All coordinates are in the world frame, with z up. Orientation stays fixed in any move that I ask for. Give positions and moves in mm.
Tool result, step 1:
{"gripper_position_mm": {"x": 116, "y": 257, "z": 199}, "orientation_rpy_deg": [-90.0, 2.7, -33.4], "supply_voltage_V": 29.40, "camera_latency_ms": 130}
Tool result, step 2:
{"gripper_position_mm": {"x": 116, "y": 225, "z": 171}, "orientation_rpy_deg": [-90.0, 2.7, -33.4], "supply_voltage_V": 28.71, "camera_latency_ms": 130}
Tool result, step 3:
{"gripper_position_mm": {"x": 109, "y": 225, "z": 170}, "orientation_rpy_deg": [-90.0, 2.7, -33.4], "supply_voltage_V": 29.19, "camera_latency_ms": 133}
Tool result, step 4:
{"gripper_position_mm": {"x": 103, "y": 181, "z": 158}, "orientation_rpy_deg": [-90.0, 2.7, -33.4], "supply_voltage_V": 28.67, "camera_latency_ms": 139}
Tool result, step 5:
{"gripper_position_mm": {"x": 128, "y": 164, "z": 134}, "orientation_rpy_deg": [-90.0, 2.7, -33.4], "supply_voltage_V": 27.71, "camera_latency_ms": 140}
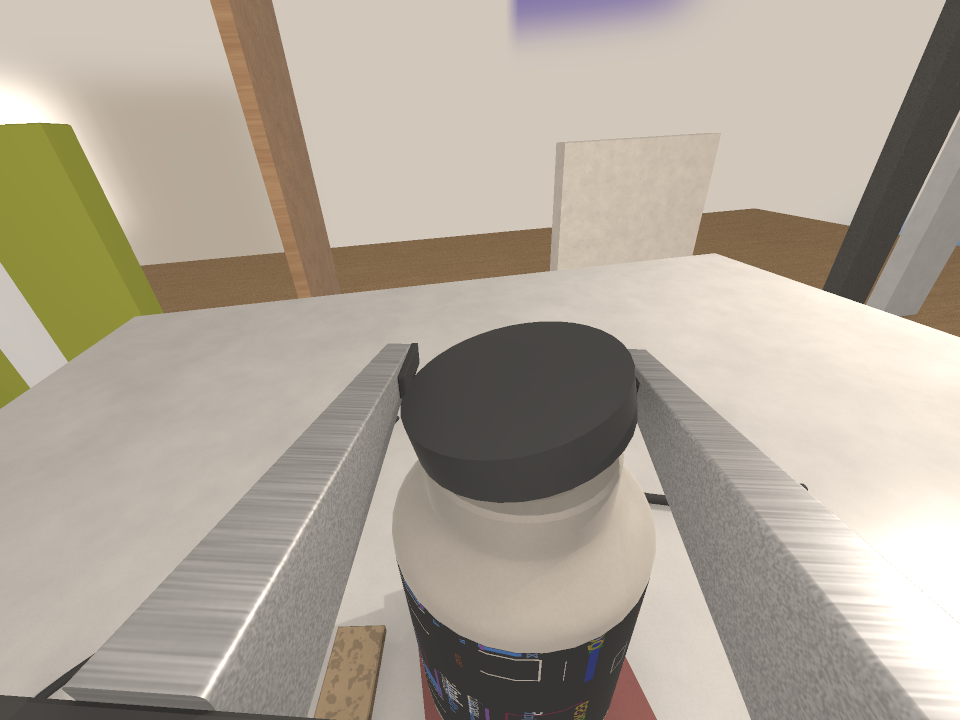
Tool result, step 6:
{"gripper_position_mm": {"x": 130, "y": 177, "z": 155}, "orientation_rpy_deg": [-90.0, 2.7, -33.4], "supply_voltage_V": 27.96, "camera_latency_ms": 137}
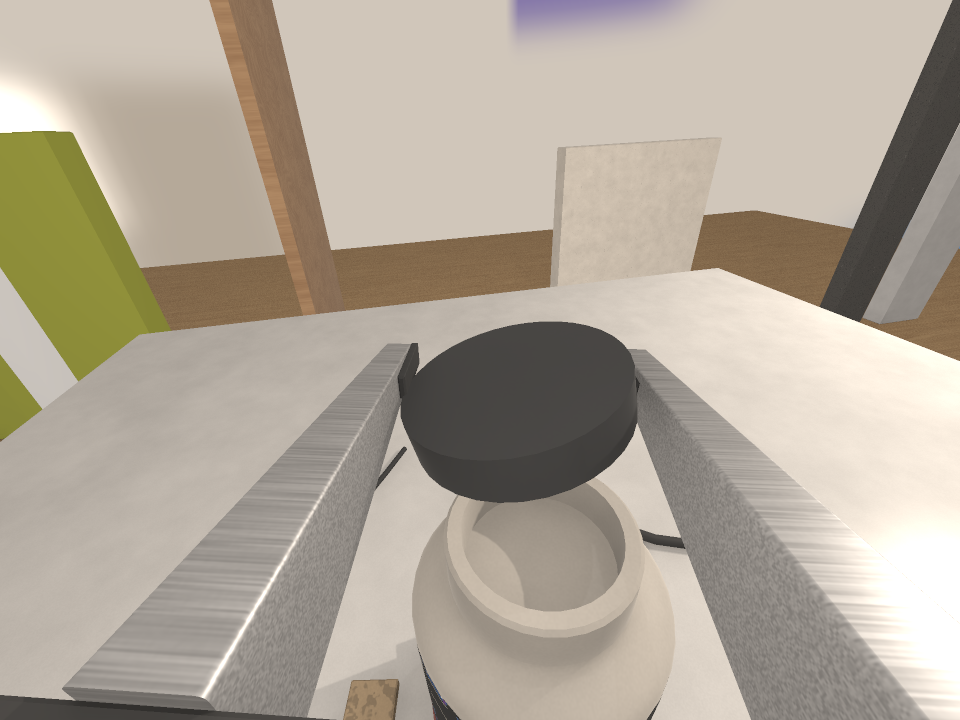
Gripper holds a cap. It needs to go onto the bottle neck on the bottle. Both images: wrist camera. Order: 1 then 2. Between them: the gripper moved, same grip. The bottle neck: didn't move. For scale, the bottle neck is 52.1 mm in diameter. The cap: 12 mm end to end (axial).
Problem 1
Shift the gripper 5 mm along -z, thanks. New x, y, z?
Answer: {"x": 130, "y": 177, "z": 150}
